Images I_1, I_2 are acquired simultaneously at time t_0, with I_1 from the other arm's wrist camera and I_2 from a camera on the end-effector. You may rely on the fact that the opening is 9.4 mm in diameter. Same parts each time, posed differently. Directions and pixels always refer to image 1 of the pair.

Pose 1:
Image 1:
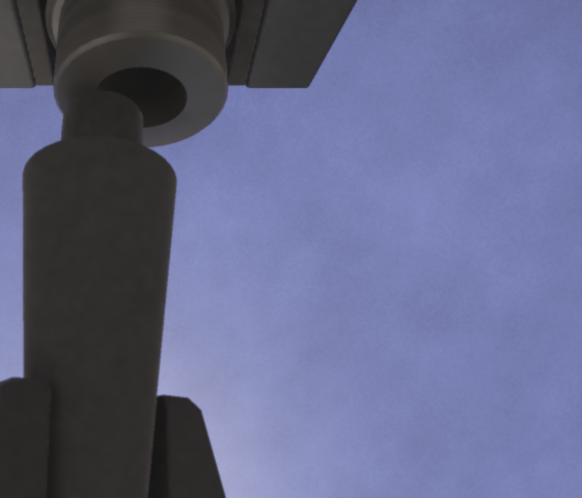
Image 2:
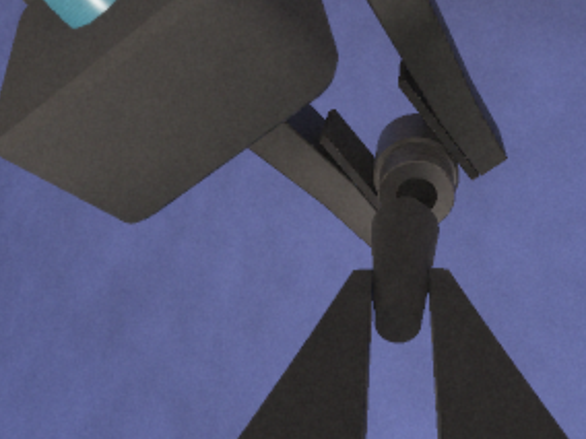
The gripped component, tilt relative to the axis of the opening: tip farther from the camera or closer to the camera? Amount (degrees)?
farther, 2°
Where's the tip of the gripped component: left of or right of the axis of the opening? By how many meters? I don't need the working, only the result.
left, 0.0038 m
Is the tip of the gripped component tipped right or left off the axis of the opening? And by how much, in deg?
0°
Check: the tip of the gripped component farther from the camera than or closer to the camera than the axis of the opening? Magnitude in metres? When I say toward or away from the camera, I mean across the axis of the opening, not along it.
farther, 0.0015 m
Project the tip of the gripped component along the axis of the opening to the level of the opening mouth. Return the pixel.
(103, 108)
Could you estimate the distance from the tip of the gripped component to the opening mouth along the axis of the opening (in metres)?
0.0012 m

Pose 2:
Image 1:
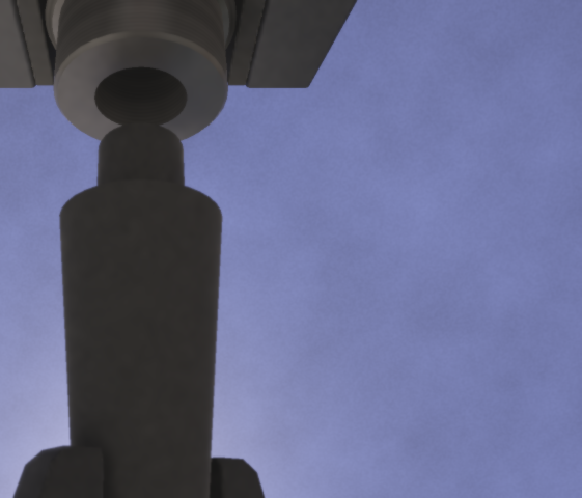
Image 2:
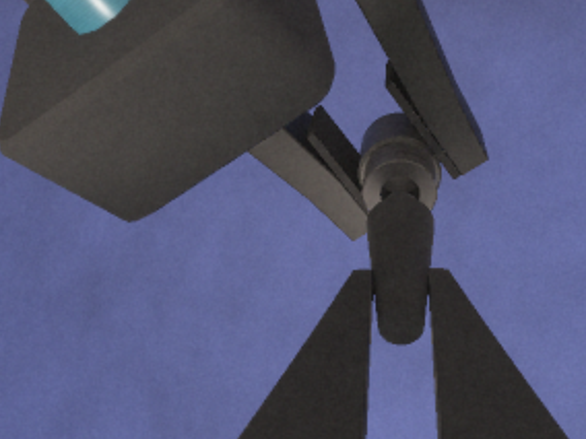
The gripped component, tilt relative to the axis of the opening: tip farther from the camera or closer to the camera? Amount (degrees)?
0°
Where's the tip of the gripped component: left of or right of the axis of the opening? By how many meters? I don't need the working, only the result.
0.0000 m
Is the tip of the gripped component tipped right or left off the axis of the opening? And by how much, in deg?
0°
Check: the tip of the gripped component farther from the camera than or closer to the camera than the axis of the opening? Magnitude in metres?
0.0000 m
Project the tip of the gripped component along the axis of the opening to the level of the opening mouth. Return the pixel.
(140, 99)
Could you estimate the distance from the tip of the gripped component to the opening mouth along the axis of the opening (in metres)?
0.0059 m

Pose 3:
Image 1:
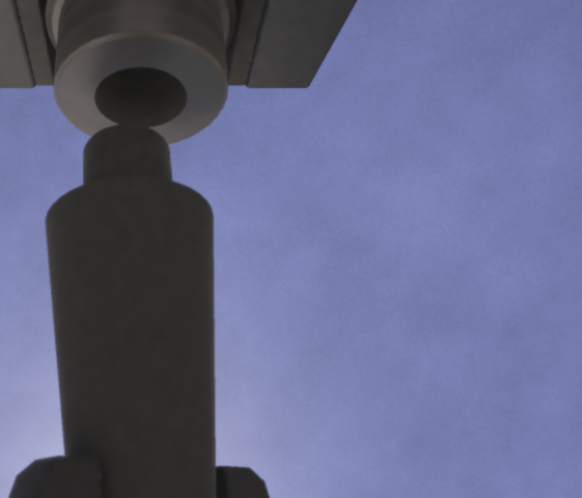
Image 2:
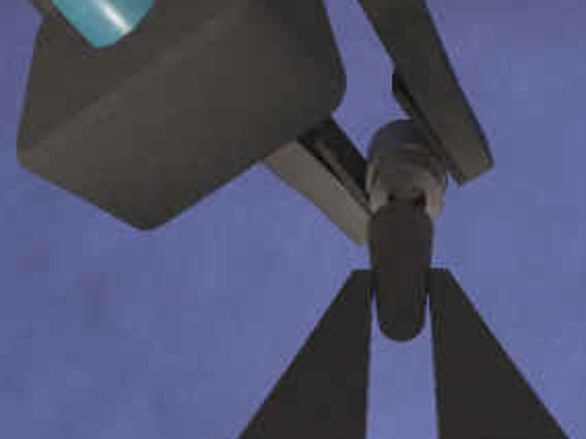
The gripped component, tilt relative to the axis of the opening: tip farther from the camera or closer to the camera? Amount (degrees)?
farther, 4°
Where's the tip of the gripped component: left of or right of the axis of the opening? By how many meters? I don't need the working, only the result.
left, 0.0014 m
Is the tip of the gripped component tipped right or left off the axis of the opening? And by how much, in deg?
left, 3°
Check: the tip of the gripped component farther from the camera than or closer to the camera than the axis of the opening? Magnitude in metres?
closer, 0.0009 m
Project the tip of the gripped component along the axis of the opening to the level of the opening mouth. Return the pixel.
(127, 93)
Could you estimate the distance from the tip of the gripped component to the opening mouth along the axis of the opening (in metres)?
0.0069 m
